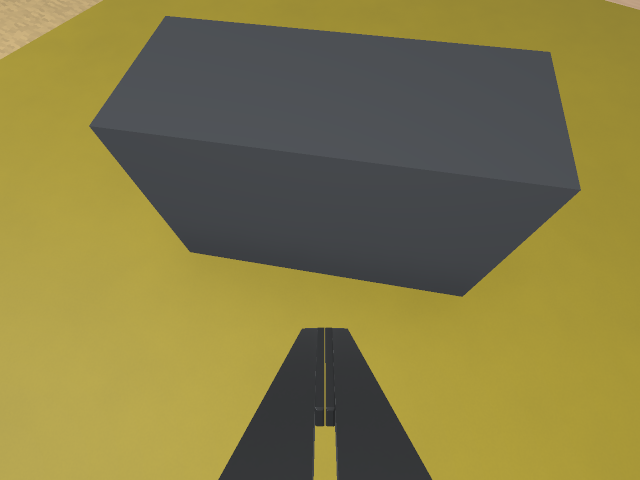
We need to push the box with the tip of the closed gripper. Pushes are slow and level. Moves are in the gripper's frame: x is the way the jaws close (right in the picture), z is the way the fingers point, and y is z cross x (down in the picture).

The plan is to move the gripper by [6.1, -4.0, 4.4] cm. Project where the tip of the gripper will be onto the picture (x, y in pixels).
[477, 183]

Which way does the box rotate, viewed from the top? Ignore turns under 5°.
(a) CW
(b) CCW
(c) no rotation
b

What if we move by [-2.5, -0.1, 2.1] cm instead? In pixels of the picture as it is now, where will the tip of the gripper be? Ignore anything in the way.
[257, 298]

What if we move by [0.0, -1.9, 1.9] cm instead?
[324, 254]

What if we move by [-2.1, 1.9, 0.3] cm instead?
[264, 376]

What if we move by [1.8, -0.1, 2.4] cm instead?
[372, 294]

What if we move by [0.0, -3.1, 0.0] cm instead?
[324, 243]

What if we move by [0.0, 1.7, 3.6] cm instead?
[324, 317]
